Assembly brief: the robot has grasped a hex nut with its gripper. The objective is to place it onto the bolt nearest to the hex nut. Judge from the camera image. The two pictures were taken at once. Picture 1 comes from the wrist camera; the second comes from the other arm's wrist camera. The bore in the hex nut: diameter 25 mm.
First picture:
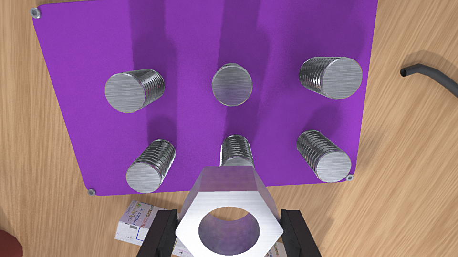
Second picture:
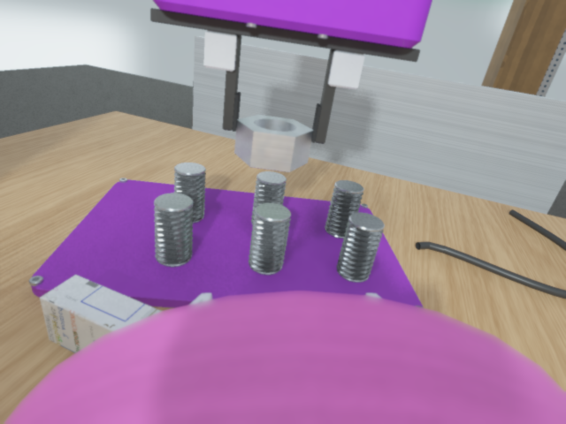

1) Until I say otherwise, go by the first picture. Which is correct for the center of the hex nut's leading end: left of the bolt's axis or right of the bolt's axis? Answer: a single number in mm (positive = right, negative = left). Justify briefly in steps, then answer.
Leading end at (229, 200), bolt at (237, 173)
Gap along the axis ≈ 33.1 mm
Pushed straight on, it lands at (228, 167)
Its miss has a component of 8.4 px left
Scale that way ≈ 1.55 px/mm
Offset = 8.4 / 1.55 = 5.4 mm
Answer: -5.4

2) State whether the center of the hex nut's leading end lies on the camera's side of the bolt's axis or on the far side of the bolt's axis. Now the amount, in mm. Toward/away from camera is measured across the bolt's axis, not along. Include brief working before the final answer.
The first picture: leading end at (229, 200), bolt at (237, 173)
The second picture: leading end at (271, 158), bolt at (273, 211)
Let g be the gap along the axis, d the offset away from the first picture's camera, and s the offset to the right in the first picture
s ≈ -5.4 mm
In the first picture it looks 12.8 mm out along the axis: 0.5 g + 0.86 d + 0.03 s = 12.8
In the second picture it looks 31.2 mm out along the axis: 0.89 g - 0.46 d + 0.03 s = 31.2
Solving: g = 33.1 mm, d = -4.2 mm
Answer: camera's side, 4.2 mm
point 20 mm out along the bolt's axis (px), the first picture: (238, 191)
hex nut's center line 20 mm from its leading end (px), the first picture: (229, 231)
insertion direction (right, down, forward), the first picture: [0.00, -0.31, 0.95]
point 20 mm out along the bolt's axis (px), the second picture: (277, 182)
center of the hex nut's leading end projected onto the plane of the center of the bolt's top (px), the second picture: (264, 206)
